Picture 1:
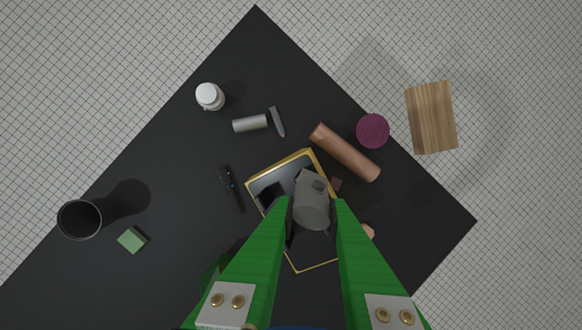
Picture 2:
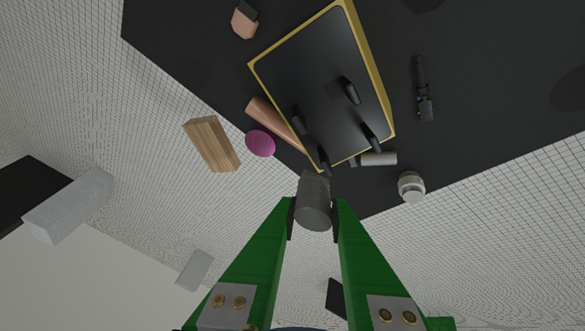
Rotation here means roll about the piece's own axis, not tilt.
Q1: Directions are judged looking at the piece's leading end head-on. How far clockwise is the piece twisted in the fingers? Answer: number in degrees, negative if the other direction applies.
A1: -23.0
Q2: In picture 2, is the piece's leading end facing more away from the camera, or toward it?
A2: Away
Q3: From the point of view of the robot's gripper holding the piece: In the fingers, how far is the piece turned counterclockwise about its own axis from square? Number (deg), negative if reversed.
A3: -23.0
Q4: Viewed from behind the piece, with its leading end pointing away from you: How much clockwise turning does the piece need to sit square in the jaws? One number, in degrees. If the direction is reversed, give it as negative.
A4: -23.0
